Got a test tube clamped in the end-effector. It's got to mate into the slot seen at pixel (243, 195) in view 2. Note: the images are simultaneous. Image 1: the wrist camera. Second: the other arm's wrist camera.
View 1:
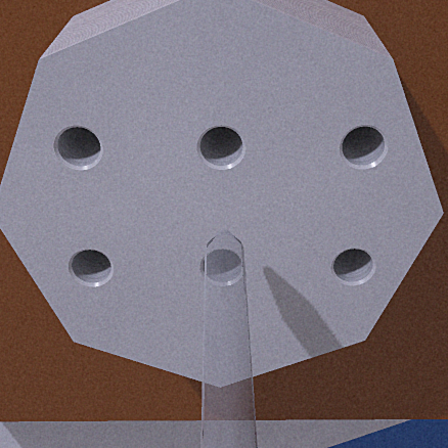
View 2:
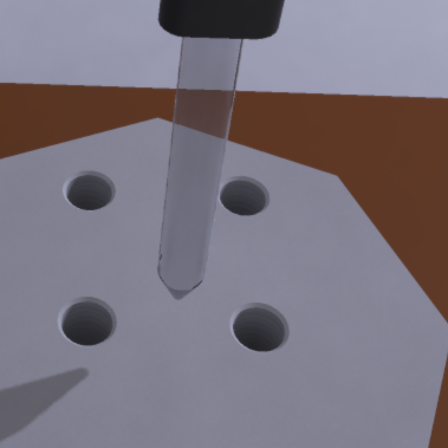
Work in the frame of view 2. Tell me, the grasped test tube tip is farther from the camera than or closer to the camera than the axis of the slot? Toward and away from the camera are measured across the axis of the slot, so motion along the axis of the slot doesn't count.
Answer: closer
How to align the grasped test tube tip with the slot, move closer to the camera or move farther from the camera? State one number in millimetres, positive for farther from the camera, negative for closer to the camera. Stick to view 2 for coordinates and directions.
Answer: 38.3
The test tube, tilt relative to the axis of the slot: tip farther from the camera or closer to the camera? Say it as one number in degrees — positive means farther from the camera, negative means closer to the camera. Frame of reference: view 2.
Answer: 1.3
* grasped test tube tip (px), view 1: (224, 232)
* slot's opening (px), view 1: (78, 148)
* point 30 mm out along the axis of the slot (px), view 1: (51, 207)
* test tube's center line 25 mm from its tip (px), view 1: (225, 295)
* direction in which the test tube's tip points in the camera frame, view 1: [-0.03, -0.46, 0.89]
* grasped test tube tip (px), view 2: (178, 295)
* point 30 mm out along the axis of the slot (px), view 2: (263, 100)
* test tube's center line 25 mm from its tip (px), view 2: (189, 214)
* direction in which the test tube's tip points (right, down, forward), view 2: [0.00, 0.71, 0.71]
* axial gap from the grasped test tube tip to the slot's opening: 10.9 mm
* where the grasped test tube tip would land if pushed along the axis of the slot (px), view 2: (172, 326)
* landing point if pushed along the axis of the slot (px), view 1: (224, 210)
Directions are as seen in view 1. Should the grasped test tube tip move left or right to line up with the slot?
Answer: left
